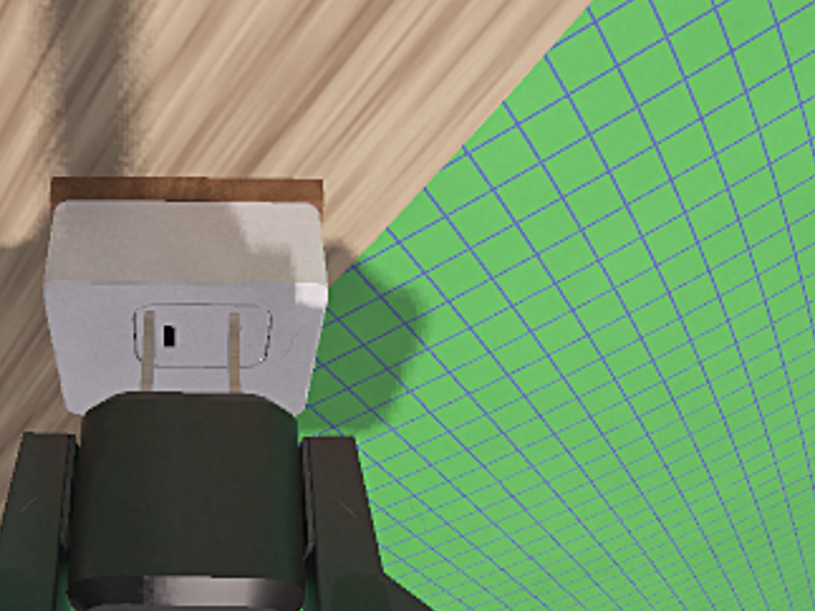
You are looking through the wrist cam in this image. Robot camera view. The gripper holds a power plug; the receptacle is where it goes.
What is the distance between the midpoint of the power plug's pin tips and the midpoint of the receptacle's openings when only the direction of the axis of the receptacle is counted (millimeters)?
22
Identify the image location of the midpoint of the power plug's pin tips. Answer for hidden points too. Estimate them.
(191, 322)
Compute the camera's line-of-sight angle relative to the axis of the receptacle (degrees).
54
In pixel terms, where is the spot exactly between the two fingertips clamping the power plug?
(188, 464)
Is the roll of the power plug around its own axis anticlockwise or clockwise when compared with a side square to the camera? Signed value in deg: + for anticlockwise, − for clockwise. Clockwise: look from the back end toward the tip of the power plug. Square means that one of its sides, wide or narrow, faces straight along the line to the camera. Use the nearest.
0
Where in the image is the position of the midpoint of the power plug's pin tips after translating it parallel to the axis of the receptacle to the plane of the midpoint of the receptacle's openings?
(192, 220)
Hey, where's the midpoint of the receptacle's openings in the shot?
(201, 337)
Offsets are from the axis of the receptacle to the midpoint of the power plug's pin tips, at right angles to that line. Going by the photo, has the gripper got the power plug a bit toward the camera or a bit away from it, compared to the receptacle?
A bit toward the camera, 34 mm.
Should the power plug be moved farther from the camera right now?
Yes
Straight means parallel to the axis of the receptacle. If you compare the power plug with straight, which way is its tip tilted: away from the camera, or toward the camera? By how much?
Toward the camera, 2 degrees
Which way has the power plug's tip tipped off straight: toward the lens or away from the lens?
Toward the lens, by 2°.
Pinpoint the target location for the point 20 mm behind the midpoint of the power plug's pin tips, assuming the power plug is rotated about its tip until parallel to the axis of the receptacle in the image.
(190, 435)
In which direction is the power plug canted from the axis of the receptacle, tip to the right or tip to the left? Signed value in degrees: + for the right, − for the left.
0
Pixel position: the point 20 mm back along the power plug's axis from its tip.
(189, 438)
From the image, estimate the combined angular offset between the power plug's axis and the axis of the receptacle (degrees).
2
